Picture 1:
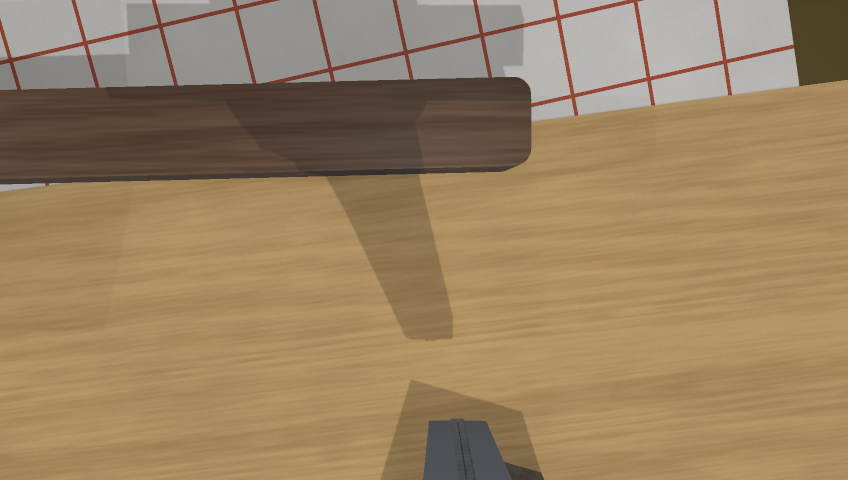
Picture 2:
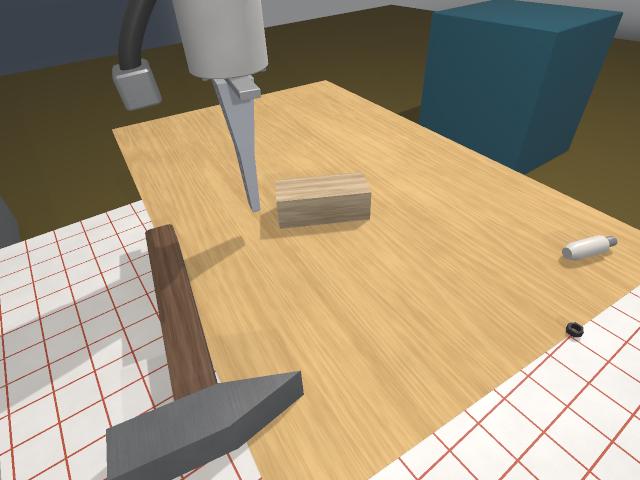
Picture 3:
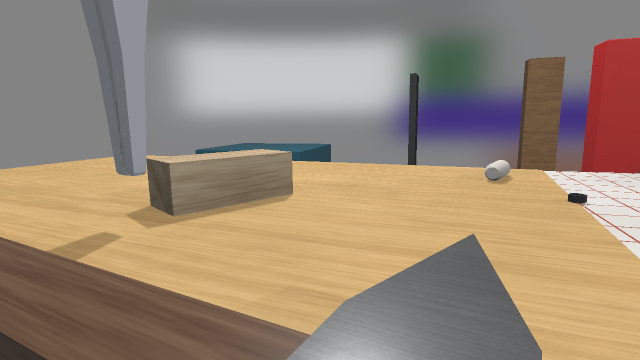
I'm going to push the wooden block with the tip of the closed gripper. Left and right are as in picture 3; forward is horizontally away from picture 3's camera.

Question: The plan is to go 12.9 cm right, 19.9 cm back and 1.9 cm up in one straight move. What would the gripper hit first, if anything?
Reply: Nothing
